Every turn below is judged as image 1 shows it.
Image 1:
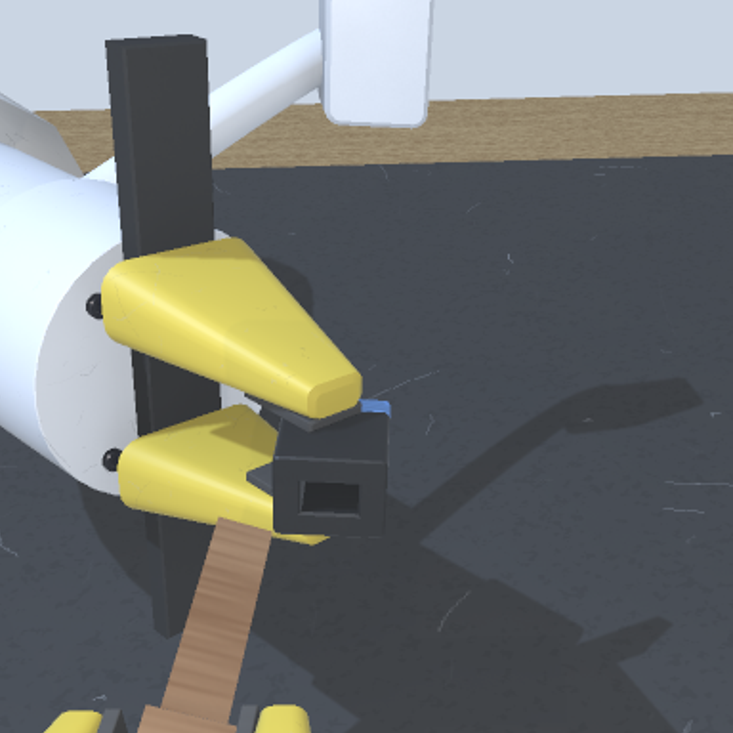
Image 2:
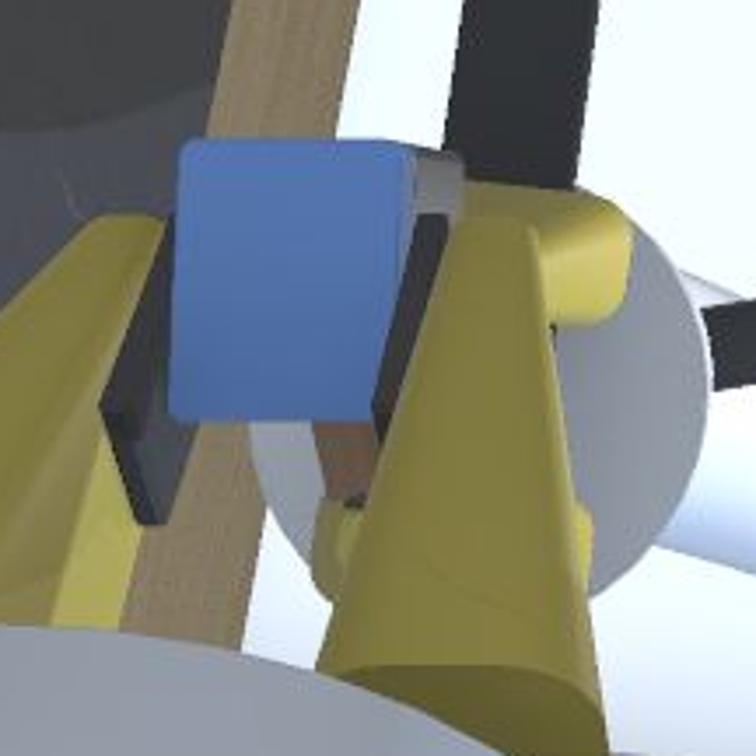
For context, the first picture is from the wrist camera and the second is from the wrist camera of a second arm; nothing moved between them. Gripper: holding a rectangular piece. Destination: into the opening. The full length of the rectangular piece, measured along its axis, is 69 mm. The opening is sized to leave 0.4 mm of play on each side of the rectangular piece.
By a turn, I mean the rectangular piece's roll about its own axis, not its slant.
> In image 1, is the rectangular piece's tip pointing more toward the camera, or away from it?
Away
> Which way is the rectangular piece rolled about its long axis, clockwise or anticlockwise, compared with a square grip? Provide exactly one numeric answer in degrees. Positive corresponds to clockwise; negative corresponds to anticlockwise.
22
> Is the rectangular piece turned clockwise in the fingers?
Yes
